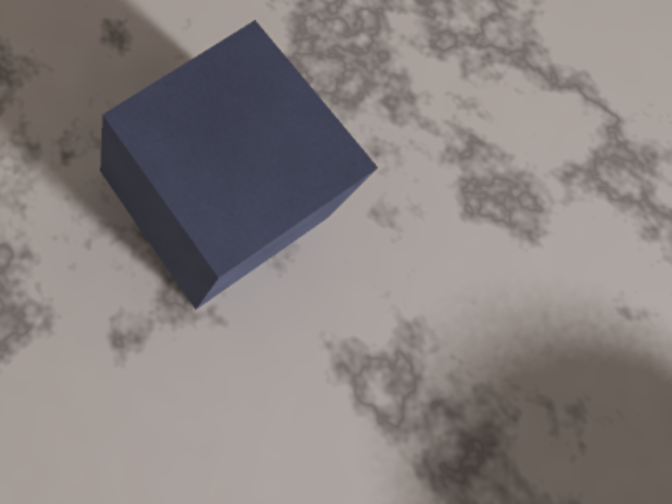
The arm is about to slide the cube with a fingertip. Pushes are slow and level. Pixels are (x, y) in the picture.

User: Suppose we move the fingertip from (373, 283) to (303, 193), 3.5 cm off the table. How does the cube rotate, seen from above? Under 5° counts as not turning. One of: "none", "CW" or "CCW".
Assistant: CCW
